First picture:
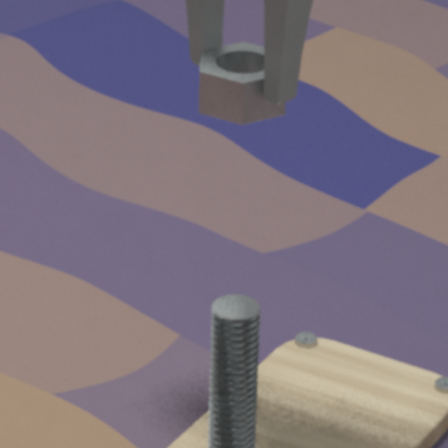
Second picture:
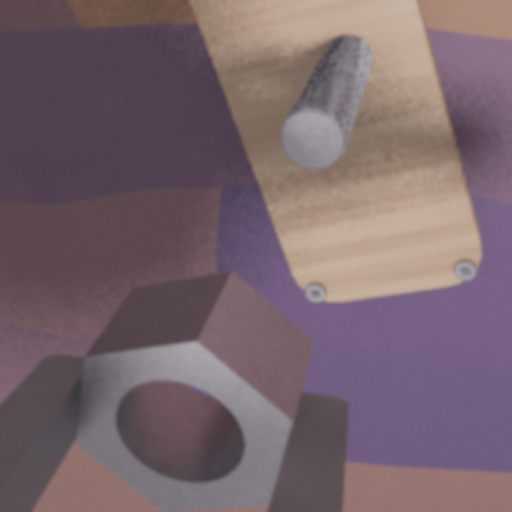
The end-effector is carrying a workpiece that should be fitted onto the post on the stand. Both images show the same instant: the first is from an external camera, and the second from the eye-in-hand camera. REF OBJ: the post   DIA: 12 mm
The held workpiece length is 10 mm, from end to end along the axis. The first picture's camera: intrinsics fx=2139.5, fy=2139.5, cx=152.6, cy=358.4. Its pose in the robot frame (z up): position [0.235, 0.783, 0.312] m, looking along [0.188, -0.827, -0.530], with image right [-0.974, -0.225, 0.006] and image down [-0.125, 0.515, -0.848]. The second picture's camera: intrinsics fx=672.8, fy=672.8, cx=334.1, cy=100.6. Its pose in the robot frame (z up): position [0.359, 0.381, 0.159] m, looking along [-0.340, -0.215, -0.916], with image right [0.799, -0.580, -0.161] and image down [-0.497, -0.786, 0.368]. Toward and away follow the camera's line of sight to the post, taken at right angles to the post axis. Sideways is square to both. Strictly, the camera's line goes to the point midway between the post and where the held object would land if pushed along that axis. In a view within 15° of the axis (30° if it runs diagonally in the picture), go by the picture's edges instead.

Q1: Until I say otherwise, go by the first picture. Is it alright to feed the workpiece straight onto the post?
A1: Yes. It's lined up and straight, so push it straight on.
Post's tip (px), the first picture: (236, 306)
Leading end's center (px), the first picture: (241, 103)
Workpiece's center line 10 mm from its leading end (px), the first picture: (243, 62)
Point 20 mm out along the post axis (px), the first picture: (238, 231)
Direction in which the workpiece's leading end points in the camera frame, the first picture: [-0.01, 0.85, 0.53]
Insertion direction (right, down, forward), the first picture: [-0.01, 0.85, 0.53]
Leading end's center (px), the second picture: (216, 353)
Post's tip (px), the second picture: (312, 140)
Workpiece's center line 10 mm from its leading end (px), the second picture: (180, 431)
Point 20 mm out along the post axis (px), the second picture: (286, 197)
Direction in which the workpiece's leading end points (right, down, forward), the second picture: [0.16, -0.37, 0.92]
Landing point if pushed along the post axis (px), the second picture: (312, 140)
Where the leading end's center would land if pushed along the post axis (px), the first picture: (235, 306)
